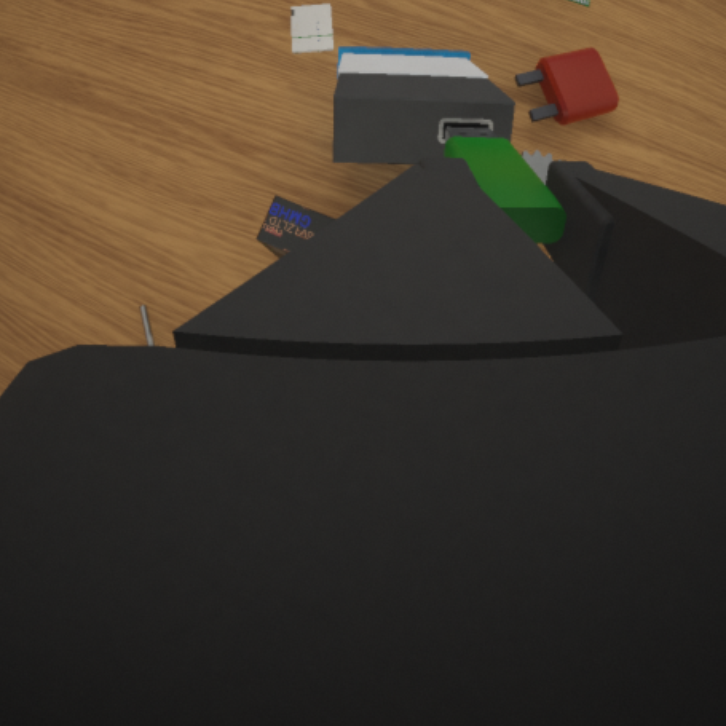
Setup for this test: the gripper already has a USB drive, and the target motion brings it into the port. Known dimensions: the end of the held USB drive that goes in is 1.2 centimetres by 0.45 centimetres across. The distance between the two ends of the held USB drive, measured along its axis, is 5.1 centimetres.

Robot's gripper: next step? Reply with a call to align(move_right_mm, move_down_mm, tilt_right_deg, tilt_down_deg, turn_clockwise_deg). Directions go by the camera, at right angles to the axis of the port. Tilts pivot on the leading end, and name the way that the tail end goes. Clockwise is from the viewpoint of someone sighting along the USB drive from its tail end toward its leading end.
align(0.2, 0.0, 0, 0, 0)
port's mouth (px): (465, 131)
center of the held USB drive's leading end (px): (467, 135)
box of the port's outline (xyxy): [442, 121, 489, 141]
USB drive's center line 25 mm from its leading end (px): (489, 170)
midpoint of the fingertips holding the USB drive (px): (503, 199)
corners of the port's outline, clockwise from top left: (443, 121), (489, 123), (487, 141), (442, 139)
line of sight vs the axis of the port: 20 degrees
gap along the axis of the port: 0.004 m
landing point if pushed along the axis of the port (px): (465, 131)
